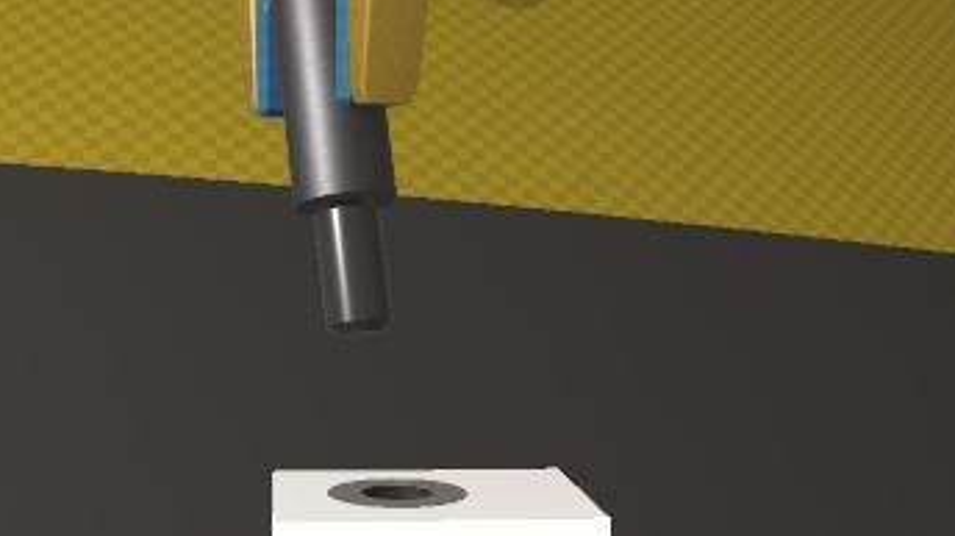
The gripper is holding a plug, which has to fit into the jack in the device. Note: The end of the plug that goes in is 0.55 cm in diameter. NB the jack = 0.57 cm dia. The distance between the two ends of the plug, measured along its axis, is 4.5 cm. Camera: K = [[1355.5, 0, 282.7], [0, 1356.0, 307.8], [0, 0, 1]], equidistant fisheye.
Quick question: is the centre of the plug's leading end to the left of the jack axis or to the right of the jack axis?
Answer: left
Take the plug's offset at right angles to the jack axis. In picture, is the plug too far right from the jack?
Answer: No
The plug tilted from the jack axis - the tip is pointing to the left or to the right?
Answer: right
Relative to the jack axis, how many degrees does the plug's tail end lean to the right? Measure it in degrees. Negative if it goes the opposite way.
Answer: -7
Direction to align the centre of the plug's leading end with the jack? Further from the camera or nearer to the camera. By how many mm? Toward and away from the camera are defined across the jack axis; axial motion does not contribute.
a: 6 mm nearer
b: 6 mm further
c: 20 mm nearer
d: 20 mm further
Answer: a
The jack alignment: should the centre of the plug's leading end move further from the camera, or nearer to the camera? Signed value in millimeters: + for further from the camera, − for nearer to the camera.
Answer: -6
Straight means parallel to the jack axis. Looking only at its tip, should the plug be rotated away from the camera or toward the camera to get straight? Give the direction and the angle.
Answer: Away from the camera, 12°
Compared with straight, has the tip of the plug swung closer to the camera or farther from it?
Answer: closer
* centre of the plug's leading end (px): (360, 334)
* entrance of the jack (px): (397, 492)
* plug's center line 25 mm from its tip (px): (327, 46)
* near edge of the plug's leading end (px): (359, 331)
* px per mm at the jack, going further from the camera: 2.6
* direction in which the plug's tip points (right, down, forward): [0.10, 0.98, -0.15]
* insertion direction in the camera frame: [0.00, 1.00, 0.07]
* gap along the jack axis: 12 mm
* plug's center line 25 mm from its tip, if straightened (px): (360, 29)
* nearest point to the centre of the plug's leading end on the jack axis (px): (399, 341)
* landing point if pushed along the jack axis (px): (359, 476)
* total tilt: 14°
